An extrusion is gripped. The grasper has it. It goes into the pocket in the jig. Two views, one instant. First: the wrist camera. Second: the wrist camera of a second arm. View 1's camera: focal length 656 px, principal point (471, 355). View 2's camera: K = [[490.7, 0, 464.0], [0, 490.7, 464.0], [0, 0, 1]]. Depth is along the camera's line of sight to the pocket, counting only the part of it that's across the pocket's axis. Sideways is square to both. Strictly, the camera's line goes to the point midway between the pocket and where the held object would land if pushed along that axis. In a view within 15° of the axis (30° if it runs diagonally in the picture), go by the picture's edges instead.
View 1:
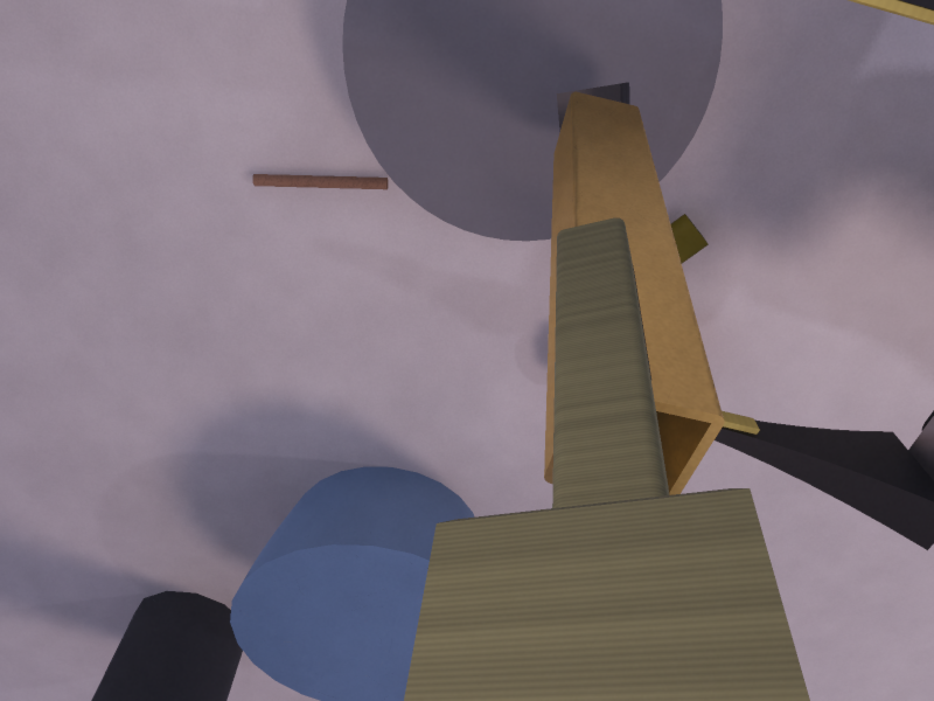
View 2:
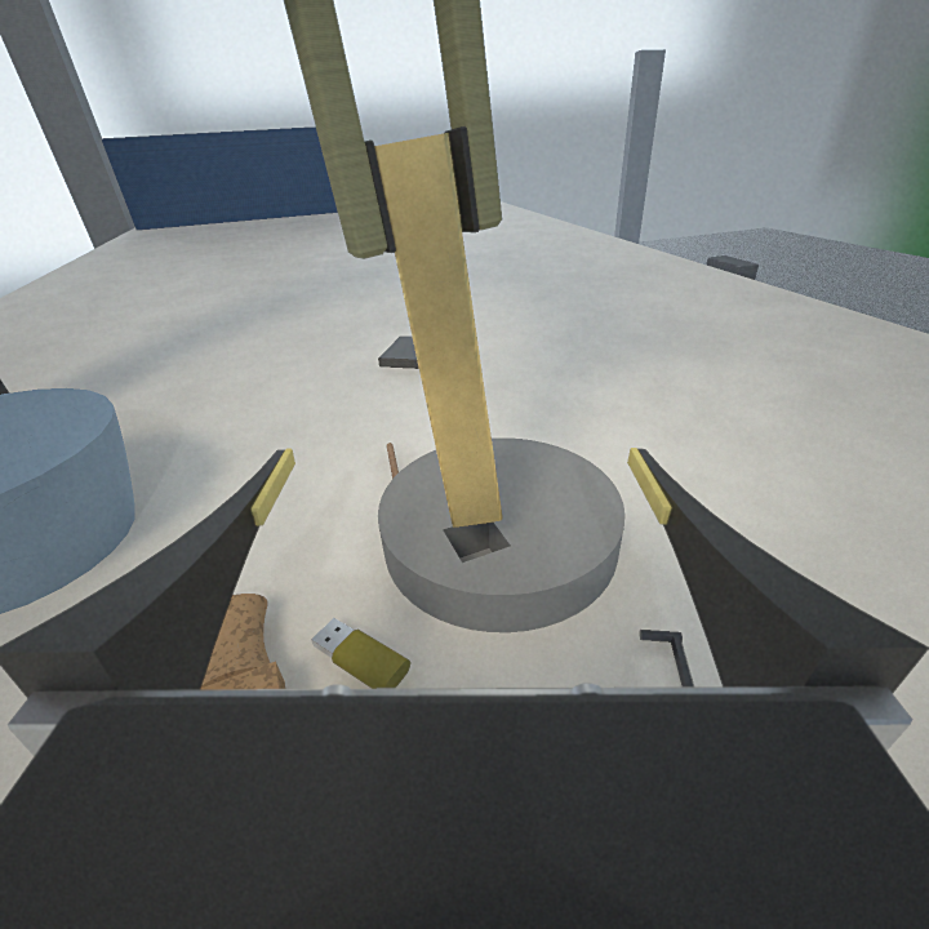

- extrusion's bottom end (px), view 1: (595, 133)
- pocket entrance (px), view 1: (594, 124)
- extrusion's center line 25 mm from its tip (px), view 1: (599, 167)
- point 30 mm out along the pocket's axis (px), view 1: (607, 153)
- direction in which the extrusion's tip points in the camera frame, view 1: [0.11, -0.62, 0.78]
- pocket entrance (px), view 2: (476, 537)
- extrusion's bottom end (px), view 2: (476, 508)
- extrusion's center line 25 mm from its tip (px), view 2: (467, 456)
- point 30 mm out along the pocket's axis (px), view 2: (473, 479)
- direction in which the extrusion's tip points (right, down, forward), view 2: [0.15, 0.84, 0.52]
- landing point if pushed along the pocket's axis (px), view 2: (477, 534)
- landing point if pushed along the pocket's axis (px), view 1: (590, 121)
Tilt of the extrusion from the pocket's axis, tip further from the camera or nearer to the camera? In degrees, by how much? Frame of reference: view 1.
3° nearer
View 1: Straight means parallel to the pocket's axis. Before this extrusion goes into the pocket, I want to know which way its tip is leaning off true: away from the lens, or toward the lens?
Toward the lens
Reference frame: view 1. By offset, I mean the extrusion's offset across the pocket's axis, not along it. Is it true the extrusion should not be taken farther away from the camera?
No
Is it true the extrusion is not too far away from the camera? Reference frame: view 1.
Yes
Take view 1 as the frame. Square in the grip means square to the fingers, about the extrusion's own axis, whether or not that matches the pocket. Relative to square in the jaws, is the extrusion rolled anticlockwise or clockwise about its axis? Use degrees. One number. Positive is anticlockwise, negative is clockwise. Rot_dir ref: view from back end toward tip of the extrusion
-29
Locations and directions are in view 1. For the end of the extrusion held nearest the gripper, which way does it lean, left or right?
left
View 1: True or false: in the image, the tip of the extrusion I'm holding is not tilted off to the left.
True
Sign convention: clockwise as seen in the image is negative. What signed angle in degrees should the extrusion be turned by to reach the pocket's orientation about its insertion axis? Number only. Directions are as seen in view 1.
21
